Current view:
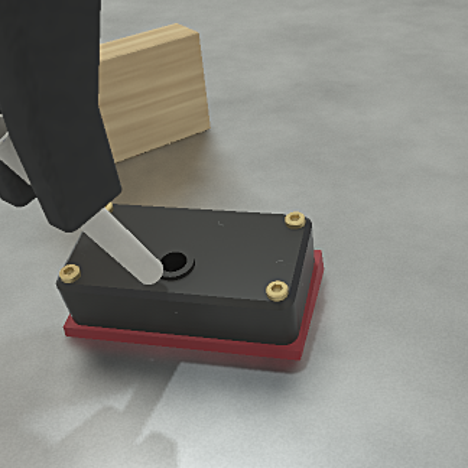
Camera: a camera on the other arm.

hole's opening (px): (173, 261)
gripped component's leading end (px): (150, 272)
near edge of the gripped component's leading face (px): (154, 282)
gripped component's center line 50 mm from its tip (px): (59, 188)
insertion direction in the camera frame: [0.10, 0.64, 0.77]
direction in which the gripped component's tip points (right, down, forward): [0.30, 0.36, 0.88]
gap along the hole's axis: 4.1 mm
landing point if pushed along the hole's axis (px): (153, 280)

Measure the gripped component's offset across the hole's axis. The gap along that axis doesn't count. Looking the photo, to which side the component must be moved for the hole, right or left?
Right

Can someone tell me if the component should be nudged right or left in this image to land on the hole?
It should be nudged right.

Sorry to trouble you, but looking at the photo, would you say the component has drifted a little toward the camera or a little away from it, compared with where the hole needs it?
toward

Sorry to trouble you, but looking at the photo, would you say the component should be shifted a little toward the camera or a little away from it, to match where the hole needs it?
away

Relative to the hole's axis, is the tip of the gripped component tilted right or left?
right

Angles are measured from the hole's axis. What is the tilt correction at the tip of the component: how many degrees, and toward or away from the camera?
12.5° toward the camera

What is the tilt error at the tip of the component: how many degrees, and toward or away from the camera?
12.5° away from the camera
